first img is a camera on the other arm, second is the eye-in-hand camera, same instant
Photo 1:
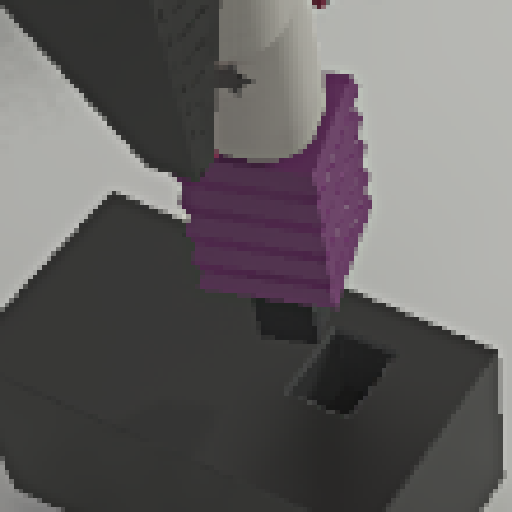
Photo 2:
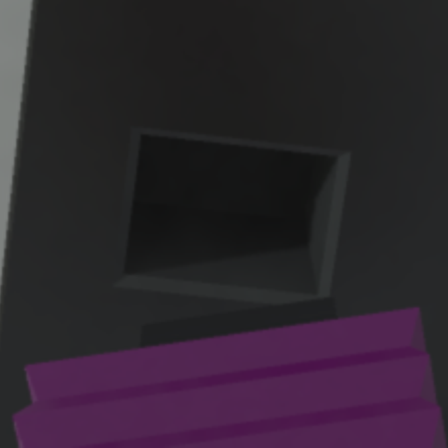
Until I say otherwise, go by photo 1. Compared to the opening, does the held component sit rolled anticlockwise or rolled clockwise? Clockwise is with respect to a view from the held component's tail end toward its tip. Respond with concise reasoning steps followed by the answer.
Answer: Across its tip, its midline runs from (273, 308) to (328, 316)
Matched to the opening, that would run from (276, 303) to (324, 322)
So it's rolled about 17° anticlockwise
Final answer: Anticlockwise

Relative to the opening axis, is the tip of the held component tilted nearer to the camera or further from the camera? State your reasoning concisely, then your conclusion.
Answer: Tip at (300, 312)
50 mm back along its center line: (255, 64)
If it were straight, that would be at (256, 74)
The difference has a component of 10.1 px further from the camera
At about 5.11 px/mm, that's 10.1 / 5.11 = 2.0 mm
Its tail end leans asin(2.0 / 50) = 2° that way, so its tip points nearer to the camera
Final answer: Nearer

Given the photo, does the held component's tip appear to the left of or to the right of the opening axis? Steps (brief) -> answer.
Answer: Tip at (300, 312), opening at (341, 371)
Gap along the axis ≈ 13.8 mm
Pushed straight in, it lands at (310, 366)
Its miss has a component of 29.8 px to the left
Scale that way ≈ 6.16 px/mm
Offset = 29.8 / 6.16 = 4.8 mm
Final answer: Left

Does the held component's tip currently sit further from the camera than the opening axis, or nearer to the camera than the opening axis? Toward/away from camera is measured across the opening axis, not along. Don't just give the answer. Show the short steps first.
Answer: Photo 1: tip at (300, 312), opening at (341, 371)
Photo 2: tip at (249, 370), opening at (230, 219)
Let g be the gap along the axis, d the offset away from photo 1's camera, and s the offset to the right in photo 1
s ≈ -4.8 mm
In photo 1 it looks 10.1 mm out along the axis: 0.62 g + 0.78 d + 0.01 s = 10.1
In photo 2 it looks 0.5 mm across the axis (right is positive): -0.89 d - 0.46 s = 0.5
Solving: g = 14.0 mm, d = 1.9 mm
Final answer: Further

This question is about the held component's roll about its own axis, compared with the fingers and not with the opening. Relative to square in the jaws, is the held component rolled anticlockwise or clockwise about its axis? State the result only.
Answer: Anticlockwise

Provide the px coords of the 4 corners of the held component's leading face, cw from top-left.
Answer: (284, 281), (337, 289), (317, 345), (262, 337)

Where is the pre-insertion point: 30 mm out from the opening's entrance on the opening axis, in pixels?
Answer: (321, 248)

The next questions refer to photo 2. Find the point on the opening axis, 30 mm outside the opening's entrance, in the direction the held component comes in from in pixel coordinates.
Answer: (245, 418)

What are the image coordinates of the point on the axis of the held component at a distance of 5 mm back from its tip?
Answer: (249, 407)

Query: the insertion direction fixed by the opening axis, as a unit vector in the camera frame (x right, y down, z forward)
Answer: [-0.02, -0.21, 0.98]

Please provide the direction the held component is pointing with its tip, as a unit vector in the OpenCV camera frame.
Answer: [0.01, -0.23, 0.97]

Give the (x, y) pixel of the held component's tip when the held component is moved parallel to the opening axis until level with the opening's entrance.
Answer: (242, 284)

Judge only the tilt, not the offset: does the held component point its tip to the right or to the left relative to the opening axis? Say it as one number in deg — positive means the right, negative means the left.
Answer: +2

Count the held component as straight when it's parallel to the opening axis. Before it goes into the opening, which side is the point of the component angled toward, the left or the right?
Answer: It's angled toward the right.
